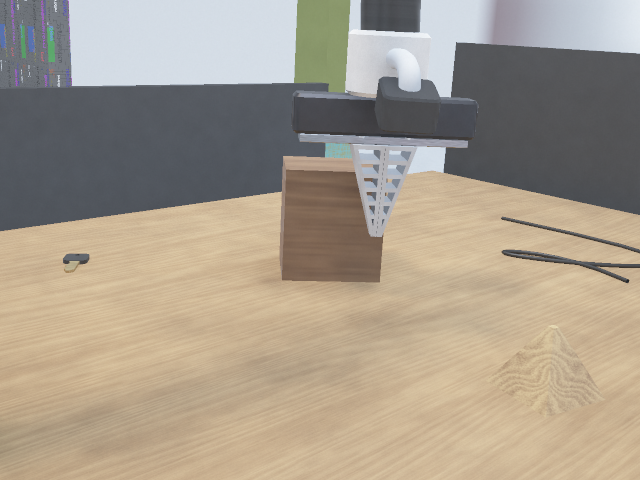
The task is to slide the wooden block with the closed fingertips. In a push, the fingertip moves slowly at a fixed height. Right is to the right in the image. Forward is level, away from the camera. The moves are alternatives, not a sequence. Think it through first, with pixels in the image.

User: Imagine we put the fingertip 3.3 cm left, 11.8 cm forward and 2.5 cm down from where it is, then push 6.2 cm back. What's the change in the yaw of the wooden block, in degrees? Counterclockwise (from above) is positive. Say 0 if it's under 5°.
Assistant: Center of mass: [330, 217]
Path: [328, 224] to [329, 243]
The line of the push goes through the center of mass.
That leaves almost no lever to turn it.
Answer: 0

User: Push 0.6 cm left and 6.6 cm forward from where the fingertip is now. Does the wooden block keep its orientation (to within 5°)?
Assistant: Center of mass: [330, 217]
Path: [375, 234] to [363, 213]
Looking along the push, its line passes 2.8 cm right of the center of mass.
Pushing on the right turns it counterclockwise.
Answer: No.

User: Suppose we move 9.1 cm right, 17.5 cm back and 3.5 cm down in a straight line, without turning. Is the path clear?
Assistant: Path of the gripper's tip: [375, 234] to [556, 387]
Height above the table: 5.0 cm to 1.5 cm
After 16.1 cm, a finger hits the pyramid at [519, 351].
Answer: No.
